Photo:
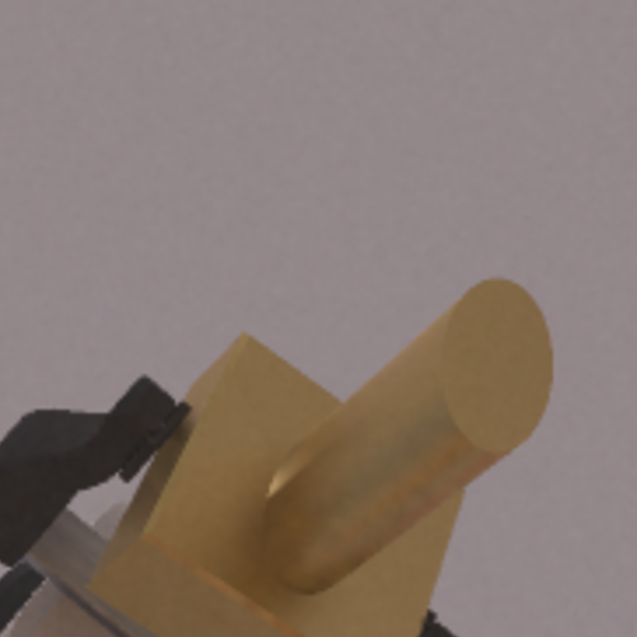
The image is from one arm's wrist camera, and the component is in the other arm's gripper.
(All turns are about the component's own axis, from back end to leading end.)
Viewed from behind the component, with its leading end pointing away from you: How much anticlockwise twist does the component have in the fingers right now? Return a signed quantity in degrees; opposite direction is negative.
-9
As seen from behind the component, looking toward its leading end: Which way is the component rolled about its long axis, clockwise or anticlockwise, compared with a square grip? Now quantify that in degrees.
9° clockwise
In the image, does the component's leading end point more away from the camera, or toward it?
Toward
